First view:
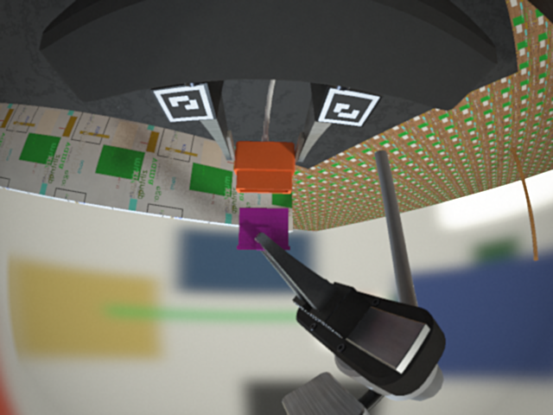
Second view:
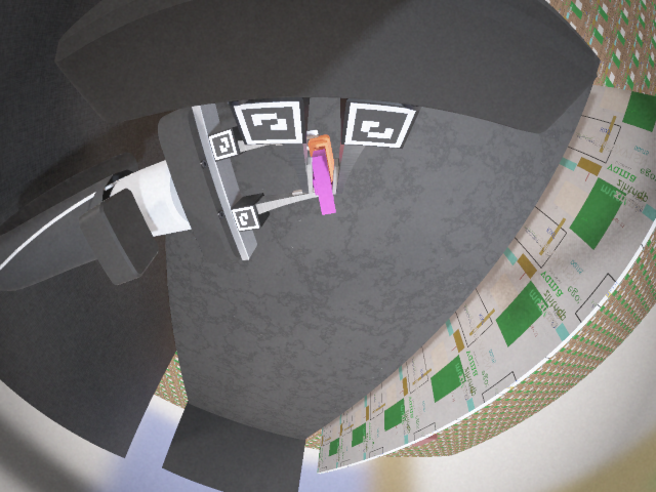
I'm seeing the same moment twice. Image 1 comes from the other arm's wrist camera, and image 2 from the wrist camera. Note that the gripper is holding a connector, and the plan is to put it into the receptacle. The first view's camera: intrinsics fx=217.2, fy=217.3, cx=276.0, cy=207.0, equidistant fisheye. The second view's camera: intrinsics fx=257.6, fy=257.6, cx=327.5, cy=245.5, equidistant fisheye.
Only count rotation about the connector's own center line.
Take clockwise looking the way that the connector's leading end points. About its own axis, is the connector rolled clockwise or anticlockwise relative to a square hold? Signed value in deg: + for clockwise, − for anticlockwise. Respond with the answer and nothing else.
-12
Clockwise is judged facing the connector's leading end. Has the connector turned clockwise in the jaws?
yes
